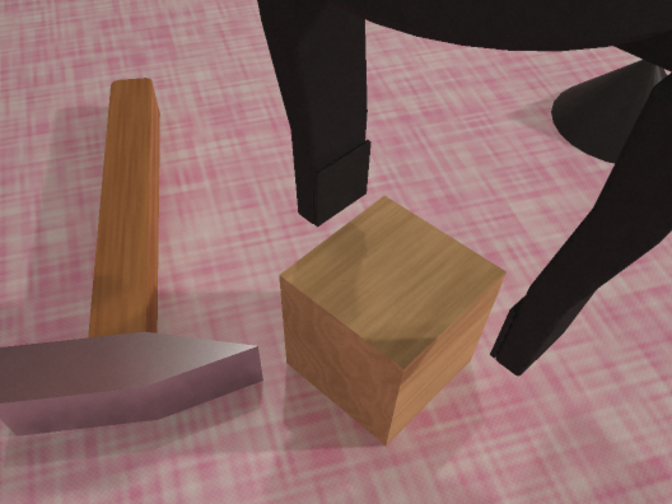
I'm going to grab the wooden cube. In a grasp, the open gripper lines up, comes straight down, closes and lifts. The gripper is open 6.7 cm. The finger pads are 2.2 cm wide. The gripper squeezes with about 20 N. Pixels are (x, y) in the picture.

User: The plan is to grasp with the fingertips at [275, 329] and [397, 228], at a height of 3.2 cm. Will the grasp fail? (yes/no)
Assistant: no
